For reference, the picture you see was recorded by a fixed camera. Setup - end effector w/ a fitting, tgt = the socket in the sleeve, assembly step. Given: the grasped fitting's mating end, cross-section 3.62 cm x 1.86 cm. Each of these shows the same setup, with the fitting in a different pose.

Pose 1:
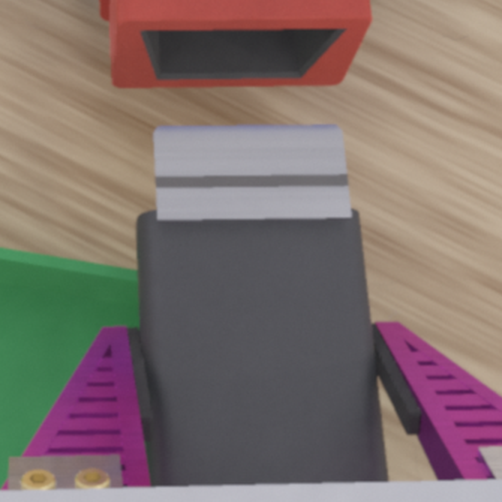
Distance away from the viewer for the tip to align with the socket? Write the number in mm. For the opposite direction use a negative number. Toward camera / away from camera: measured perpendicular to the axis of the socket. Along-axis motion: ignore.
0
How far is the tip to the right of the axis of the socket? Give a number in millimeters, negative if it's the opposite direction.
0
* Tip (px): (240, 143)
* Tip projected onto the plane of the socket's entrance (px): (233, 55)

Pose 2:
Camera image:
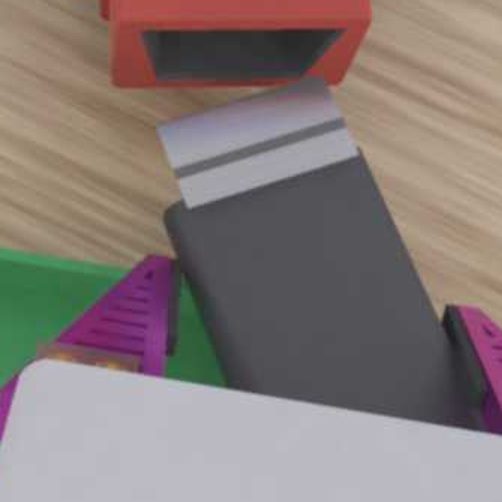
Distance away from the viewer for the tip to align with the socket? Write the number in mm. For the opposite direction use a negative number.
-9
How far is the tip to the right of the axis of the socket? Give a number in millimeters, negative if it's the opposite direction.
-2
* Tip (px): (232, 117)
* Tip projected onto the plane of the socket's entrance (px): (229, 75)

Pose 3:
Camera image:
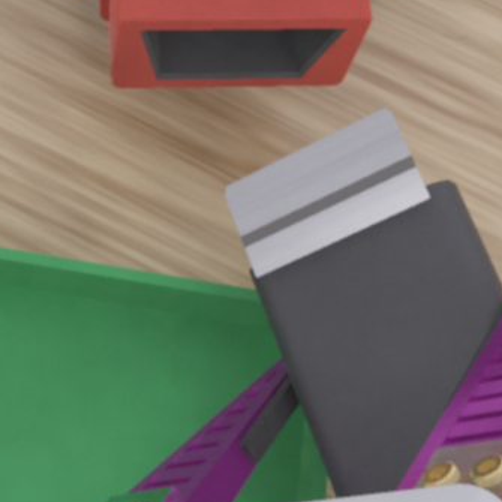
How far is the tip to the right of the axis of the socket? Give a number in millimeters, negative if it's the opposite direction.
15
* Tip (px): (319, 155)
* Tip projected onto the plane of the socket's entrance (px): (308, 52)

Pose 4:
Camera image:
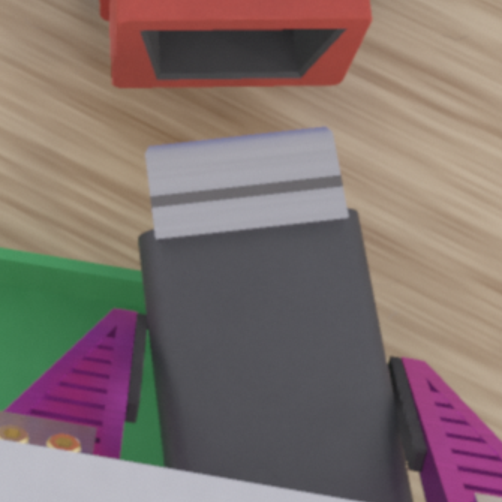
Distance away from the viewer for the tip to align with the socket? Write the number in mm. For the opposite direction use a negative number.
-2
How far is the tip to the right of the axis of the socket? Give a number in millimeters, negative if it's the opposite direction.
-2
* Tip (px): (235, 154)
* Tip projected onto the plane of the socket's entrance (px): (228, 61)

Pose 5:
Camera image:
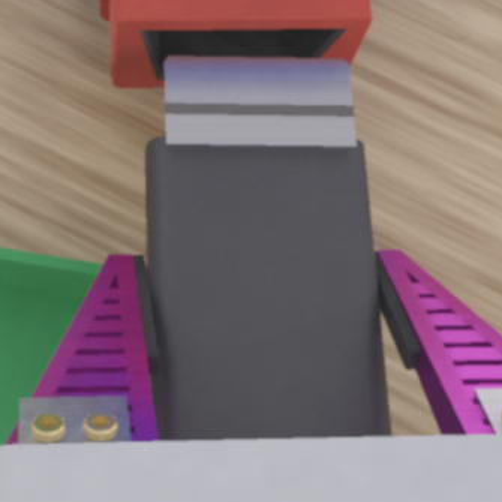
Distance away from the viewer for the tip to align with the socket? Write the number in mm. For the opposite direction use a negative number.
-1
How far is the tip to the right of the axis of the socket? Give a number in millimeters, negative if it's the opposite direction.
2
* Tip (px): (249, 78)
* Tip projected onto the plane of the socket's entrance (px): (247, 55)

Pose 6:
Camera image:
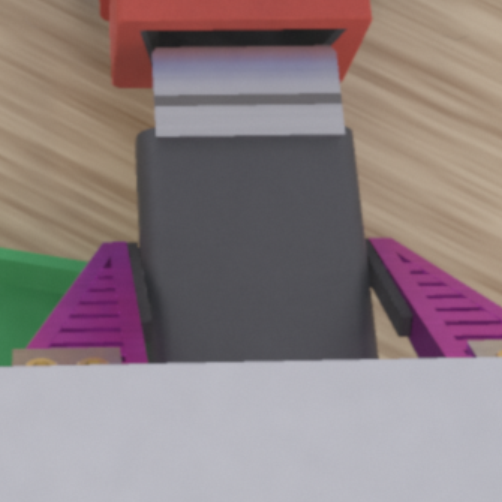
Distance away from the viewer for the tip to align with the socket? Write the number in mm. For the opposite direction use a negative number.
0
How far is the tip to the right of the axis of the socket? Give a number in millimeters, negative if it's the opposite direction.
0
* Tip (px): (237, 66)
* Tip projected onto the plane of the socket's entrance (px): (236, 55)

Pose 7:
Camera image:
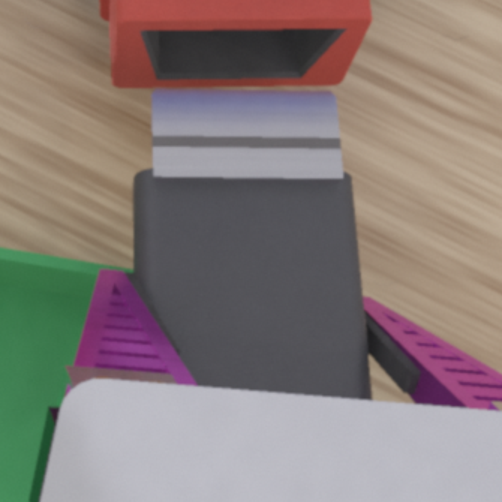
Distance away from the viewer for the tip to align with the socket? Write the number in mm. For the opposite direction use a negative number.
-3
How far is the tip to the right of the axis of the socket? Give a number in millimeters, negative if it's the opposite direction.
-1
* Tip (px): (237, 110)
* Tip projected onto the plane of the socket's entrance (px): (233, 61)
